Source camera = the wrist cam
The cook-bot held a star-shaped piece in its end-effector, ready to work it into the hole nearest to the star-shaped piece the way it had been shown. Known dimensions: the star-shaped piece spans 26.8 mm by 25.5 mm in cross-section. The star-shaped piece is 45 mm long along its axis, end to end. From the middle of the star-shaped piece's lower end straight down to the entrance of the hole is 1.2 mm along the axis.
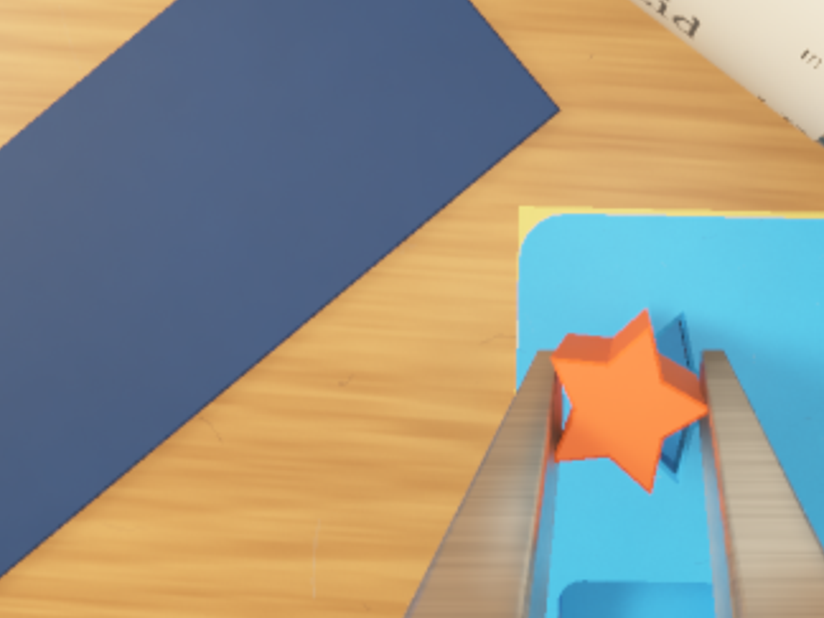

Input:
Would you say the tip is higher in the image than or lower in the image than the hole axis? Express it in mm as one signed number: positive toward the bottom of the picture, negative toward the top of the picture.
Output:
-4.9
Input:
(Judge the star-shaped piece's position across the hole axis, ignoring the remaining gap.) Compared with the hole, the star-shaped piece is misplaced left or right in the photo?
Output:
Left
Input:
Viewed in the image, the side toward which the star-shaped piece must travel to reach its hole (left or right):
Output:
Right
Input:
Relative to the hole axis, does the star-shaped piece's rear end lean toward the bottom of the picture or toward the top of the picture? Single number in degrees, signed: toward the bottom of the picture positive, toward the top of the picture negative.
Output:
0.1
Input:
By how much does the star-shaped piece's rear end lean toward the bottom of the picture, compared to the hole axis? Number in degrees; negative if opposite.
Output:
0.1
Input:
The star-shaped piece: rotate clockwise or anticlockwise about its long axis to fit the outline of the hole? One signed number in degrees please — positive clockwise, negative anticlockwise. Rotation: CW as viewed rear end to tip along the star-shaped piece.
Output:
1.2
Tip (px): [624, 374]
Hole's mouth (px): [653, 397]
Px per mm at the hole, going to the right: 5.0
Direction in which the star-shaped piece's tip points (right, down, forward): [0.00, -0.03, 1.00]
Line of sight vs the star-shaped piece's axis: 7.2°
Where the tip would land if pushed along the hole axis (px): [624, 373]
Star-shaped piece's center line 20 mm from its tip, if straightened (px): [624, 387]
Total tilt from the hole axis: 0.1°
